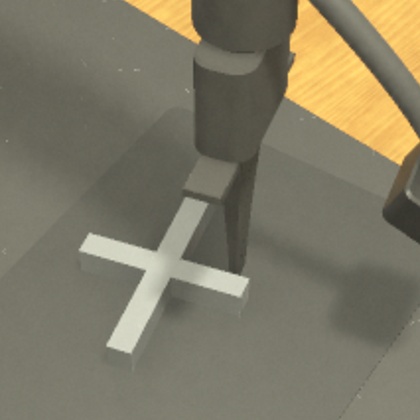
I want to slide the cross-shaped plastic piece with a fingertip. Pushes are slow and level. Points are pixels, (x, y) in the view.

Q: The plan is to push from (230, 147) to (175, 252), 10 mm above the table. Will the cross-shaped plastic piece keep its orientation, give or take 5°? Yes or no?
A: Yes
